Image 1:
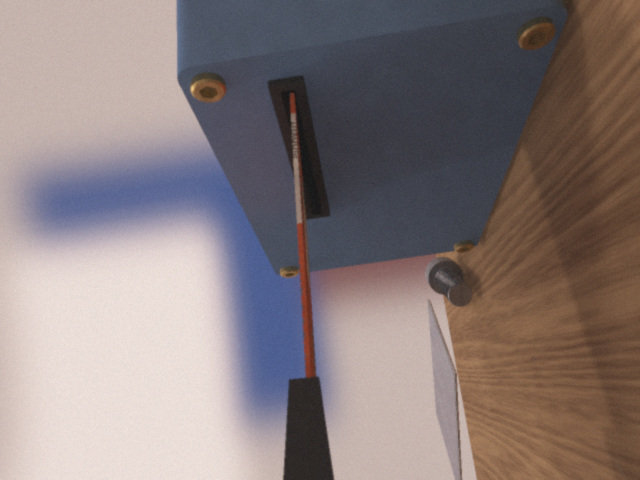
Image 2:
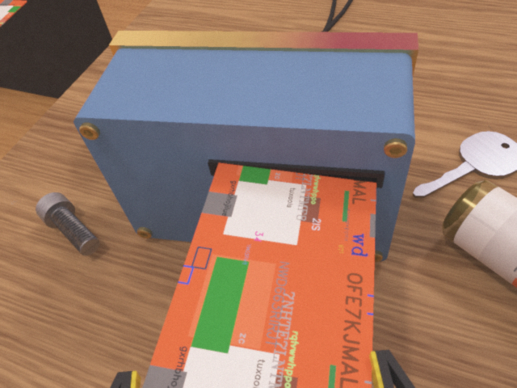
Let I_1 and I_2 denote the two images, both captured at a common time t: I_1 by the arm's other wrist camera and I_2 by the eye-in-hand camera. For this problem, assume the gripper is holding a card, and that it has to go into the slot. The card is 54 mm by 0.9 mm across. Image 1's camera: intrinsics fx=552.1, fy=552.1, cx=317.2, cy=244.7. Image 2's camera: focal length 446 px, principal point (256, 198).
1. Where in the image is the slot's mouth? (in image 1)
(305, 164)

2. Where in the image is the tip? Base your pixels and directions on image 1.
(299, 164)

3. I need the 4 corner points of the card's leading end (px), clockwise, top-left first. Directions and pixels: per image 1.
(290, 96), (294, 96), (305, 211), (302, 211)

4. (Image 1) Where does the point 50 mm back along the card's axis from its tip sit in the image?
(311, 367)

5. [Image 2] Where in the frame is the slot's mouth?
(293, 175)

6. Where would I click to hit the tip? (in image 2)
(295, 173)

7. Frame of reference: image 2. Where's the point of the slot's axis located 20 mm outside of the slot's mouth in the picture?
(284, 222)

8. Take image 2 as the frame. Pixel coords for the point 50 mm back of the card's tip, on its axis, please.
(271, 305)

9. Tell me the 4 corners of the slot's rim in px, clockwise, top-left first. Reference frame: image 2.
(214, 166), (377, 178), (376, 183), (215, 172)

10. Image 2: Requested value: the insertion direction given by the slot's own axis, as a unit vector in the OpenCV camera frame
[0.18, -0.78, 0.59]

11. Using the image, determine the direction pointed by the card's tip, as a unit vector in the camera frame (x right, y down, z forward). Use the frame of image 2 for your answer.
[0.19, -0.76, 0.63]

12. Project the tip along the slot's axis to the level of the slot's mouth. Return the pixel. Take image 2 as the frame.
(295, 172)

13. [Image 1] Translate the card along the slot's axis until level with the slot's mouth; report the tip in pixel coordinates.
(299, 163)

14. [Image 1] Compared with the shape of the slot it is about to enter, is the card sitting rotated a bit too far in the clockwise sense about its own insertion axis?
Yes

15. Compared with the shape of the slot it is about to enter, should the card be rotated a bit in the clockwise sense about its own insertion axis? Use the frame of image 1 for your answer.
No

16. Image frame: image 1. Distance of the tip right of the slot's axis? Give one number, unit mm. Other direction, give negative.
-1.5

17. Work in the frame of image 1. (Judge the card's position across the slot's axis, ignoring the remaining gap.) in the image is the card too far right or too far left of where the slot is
too far left

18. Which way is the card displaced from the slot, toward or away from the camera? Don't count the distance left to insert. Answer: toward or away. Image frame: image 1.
toward

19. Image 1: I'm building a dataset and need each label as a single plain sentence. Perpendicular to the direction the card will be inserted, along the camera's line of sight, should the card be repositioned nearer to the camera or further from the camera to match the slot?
It should be repositioned further from the camera.
